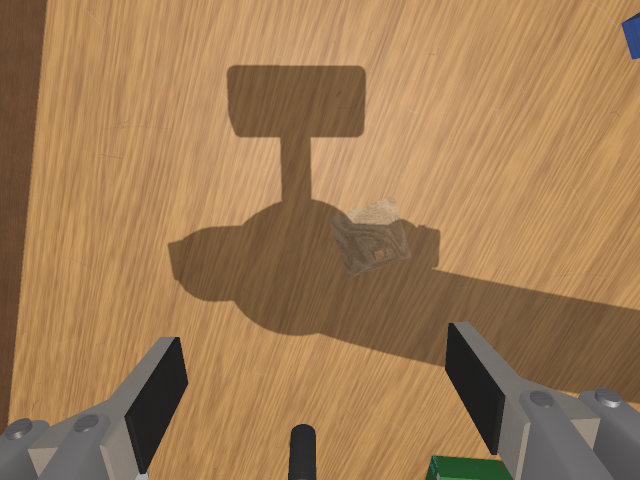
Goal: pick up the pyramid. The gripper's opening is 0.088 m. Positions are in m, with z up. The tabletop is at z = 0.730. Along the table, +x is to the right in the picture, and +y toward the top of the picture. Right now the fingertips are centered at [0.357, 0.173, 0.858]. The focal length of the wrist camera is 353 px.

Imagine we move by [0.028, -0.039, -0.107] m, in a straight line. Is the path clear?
Yes.

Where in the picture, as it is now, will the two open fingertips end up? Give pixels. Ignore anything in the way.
[289, 306] and [422, 299]

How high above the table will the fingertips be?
0.021 m
